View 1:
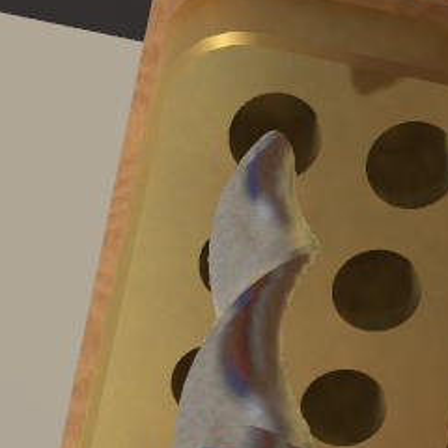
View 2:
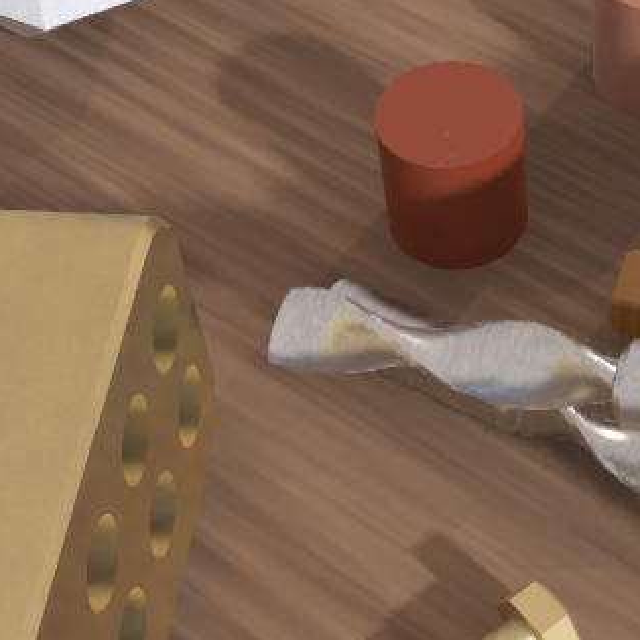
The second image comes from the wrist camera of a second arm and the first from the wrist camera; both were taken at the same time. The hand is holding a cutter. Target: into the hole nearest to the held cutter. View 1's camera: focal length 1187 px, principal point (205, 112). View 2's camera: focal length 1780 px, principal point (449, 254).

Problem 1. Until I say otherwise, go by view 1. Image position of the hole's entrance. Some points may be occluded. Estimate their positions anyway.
(275, 137)
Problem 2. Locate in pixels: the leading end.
(272, 174)
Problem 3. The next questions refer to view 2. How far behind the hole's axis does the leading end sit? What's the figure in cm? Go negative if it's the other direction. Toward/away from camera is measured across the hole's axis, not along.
-0.1
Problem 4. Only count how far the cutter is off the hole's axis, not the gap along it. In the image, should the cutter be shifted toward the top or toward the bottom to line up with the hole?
Toward the bottom
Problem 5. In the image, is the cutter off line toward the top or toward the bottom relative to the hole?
Toward the top
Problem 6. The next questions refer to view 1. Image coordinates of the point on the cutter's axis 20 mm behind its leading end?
(262, 270)
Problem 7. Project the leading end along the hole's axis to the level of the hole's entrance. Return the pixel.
(265, 129)
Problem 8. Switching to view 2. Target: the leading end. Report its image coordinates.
(282, 324)
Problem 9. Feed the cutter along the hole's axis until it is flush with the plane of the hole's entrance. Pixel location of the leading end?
(165, 318)
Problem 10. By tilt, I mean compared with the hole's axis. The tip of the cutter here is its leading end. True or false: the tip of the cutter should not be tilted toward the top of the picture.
True
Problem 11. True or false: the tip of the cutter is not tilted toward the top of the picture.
False
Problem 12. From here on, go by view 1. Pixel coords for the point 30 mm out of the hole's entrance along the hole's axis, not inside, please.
(290, 225)
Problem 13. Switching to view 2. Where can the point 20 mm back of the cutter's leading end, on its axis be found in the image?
(416, 347)
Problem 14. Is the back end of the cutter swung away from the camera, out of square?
No
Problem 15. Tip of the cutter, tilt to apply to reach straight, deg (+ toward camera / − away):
10°
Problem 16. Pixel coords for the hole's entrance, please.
(166, 329)
